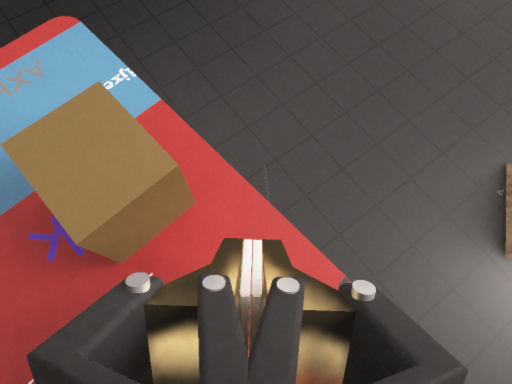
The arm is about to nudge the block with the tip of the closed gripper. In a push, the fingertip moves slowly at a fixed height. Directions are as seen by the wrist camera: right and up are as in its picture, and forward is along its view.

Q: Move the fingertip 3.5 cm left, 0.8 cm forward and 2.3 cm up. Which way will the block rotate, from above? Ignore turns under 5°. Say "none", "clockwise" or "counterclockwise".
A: none

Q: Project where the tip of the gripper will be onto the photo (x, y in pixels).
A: (137, 190)

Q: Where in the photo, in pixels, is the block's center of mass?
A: (111, 177)

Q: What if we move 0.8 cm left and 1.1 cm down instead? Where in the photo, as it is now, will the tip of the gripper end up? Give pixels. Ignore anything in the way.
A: (221, 311)

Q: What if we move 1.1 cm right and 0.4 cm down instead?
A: (292, 288)
